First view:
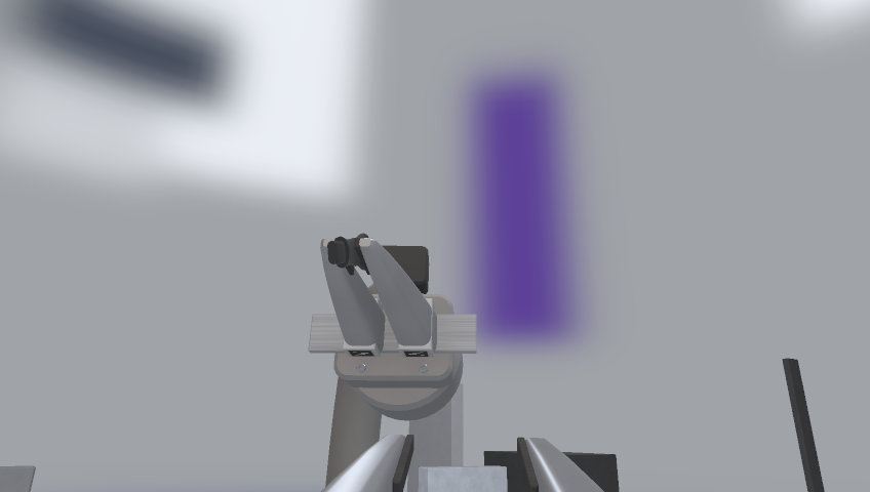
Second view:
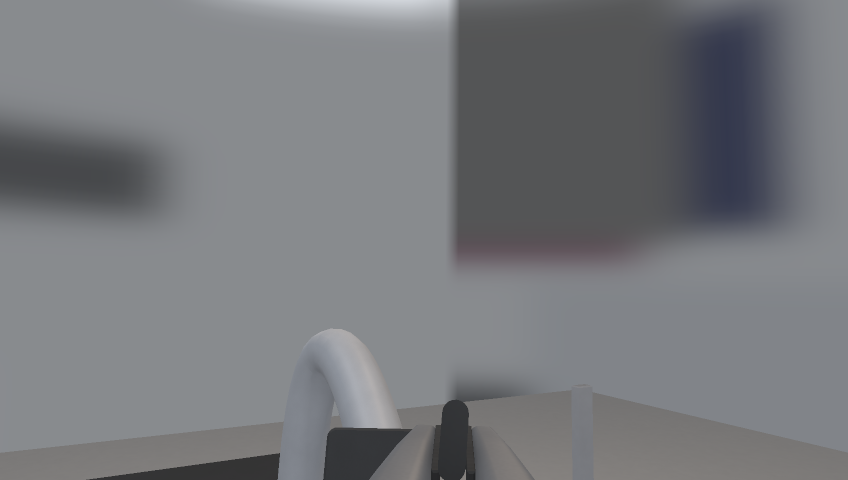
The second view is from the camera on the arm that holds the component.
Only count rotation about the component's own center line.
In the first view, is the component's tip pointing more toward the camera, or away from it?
Toward
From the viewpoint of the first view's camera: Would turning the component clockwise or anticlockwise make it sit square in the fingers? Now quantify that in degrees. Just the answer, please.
4° clockwise
